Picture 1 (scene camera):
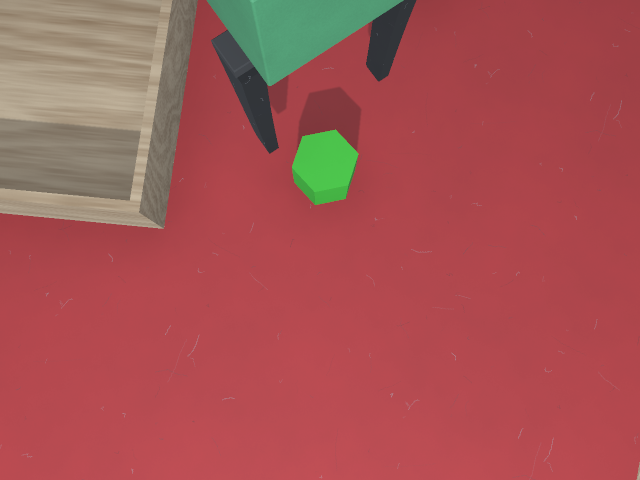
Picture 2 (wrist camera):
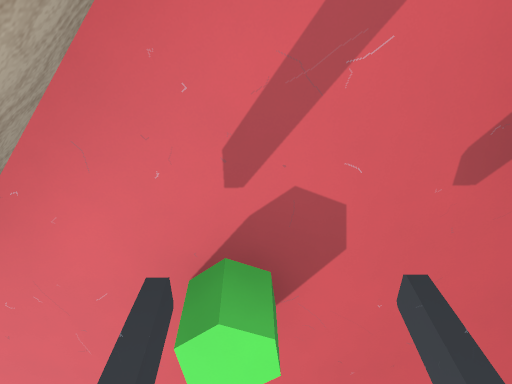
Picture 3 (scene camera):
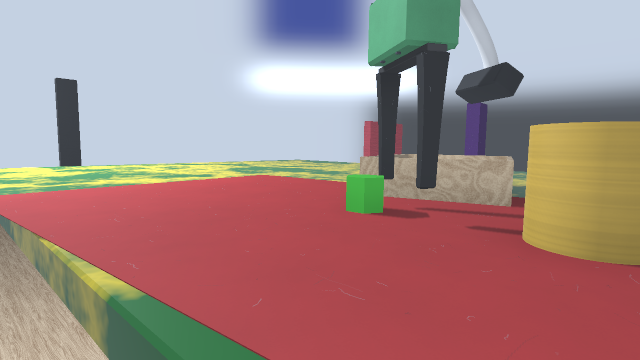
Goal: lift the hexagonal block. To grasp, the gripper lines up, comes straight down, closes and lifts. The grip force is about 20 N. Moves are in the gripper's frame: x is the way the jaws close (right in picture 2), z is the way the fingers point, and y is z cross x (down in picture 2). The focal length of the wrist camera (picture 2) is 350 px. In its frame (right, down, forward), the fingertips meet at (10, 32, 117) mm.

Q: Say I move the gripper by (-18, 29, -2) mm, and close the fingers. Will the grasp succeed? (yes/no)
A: yes

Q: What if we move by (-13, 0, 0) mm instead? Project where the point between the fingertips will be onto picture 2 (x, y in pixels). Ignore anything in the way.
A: (245, 289)

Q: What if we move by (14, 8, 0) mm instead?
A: (324, 305)

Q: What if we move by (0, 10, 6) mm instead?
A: (283, 297)
